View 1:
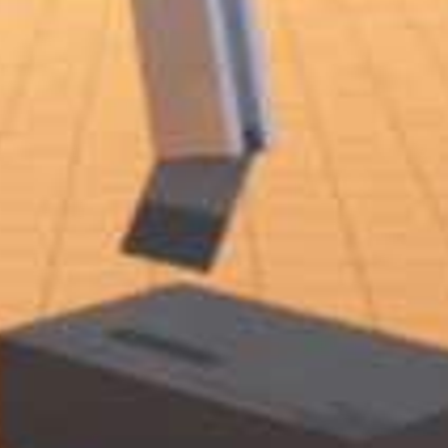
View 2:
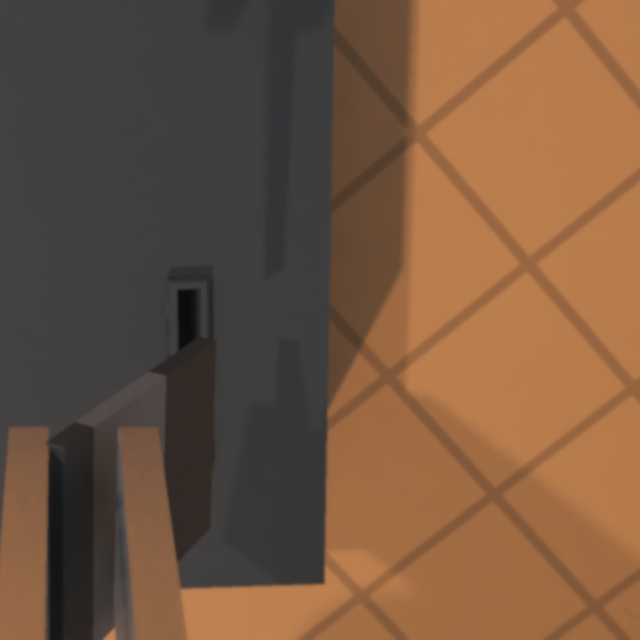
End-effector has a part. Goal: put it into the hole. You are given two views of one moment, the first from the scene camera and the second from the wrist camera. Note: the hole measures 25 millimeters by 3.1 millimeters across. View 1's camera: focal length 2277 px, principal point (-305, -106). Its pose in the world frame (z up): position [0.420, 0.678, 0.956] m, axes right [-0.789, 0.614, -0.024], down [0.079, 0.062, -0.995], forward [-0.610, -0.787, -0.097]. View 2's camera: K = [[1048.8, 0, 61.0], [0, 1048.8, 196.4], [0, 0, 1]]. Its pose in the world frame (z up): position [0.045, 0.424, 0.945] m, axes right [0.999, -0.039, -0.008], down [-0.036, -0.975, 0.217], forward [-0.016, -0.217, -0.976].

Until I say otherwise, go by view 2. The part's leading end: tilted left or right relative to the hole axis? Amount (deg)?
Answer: Right, 32°

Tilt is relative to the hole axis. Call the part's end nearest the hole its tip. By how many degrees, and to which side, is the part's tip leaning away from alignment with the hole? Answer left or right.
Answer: 32 degrees, right

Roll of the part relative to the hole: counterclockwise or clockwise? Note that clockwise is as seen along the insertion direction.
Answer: Clockwise

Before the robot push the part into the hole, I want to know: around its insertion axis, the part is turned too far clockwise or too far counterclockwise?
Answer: Too far clockwise
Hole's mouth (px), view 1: (163, 341)
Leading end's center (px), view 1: (162, 263)
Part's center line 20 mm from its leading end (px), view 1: (197, 176)
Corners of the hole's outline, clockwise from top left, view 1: (113, 330), (122, 327), (215, 353), (205, 356)
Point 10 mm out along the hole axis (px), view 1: (163, 295)
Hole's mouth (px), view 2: (189, 378)
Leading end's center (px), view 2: (205, 433)
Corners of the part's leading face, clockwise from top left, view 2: (200, 336), (217, 339), (210, 527), (195, 522)
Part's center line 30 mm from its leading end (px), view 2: (66, 553)
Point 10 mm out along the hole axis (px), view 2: (198, 409)
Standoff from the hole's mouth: 17 mm
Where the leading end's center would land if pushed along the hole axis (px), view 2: (189, 378)
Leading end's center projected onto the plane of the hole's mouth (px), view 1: (163, 341)
